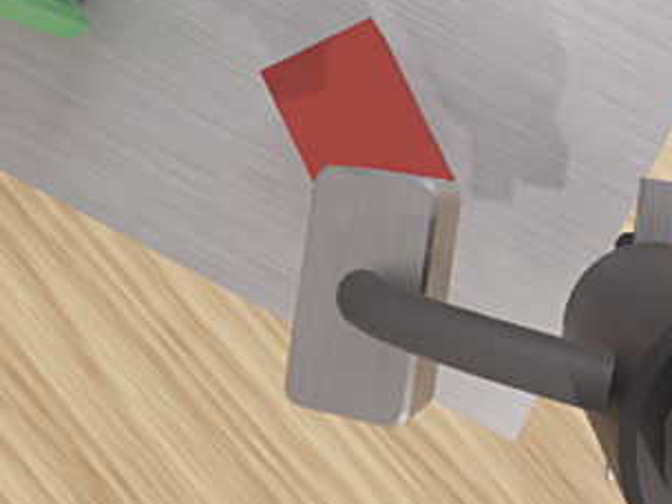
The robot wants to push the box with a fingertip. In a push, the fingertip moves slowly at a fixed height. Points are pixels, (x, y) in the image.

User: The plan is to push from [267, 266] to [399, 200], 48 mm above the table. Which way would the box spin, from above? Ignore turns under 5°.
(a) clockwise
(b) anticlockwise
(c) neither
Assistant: b
